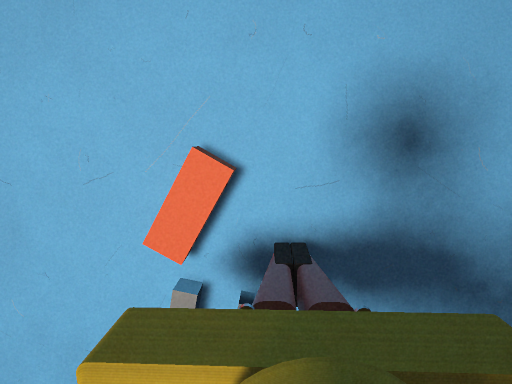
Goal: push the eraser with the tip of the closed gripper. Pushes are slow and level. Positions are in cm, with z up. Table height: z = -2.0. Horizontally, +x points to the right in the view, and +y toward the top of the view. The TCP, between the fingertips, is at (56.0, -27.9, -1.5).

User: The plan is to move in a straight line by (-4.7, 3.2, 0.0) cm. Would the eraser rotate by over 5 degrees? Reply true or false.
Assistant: true

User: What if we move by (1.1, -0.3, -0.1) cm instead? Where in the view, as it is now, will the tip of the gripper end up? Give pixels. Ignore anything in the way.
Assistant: (311, 266)
